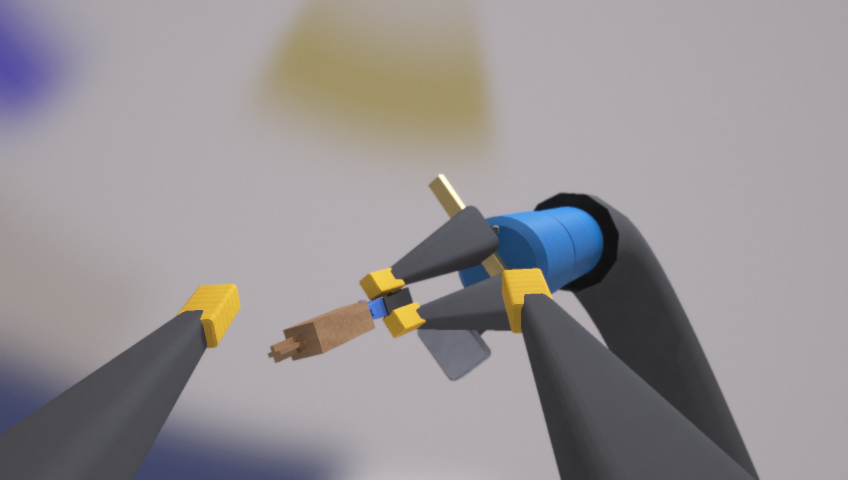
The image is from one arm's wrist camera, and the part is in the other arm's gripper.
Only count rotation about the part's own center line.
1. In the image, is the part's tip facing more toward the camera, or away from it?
Toward
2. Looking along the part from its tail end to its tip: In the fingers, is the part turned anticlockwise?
Yes
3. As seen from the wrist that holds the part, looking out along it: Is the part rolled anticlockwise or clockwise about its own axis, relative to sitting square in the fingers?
Anticlockwise
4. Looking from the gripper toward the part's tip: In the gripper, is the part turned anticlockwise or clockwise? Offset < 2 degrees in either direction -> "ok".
Anticlockwise
